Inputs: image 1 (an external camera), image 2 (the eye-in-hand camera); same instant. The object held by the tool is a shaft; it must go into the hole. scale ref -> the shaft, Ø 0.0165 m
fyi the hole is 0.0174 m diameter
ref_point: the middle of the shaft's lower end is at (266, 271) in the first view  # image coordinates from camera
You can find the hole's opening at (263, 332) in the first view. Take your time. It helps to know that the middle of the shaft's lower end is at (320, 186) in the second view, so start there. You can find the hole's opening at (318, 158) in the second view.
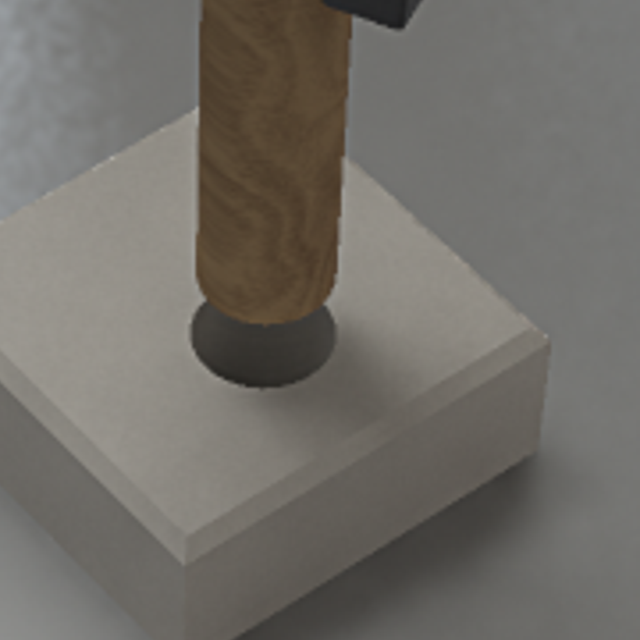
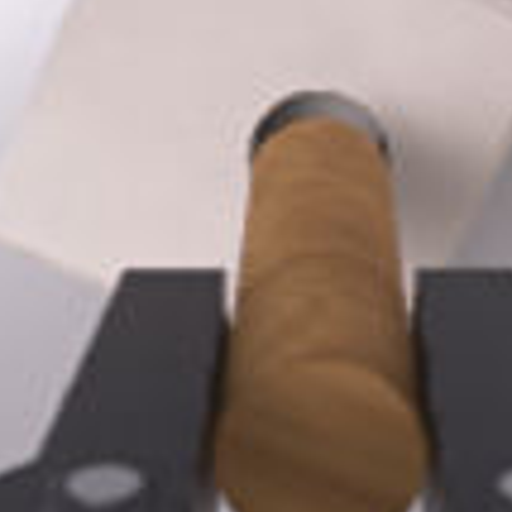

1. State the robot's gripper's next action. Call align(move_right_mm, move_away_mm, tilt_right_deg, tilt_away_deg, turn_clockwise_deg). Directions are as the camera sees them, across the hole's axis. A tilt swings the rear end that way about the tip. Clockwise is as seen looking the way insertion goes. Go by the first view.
align(-0.1, 0.3, 0, 0, 0)
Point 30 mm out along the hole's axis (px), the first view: (270, 147)
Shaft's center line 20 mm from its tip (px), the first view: (271, 145)
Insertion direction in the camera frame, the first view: [0.02, 0.50, 0.87]
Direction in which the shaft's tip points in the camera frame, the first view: [0.02, 0.50, 0.87]
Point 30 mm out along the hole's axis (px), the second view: (318, 237)
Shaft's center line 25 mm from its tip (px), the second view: (320, 256)
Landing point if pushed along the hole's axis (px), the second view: (320, 160)
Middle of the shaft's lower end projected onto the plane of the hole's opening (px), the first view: (263, 335)
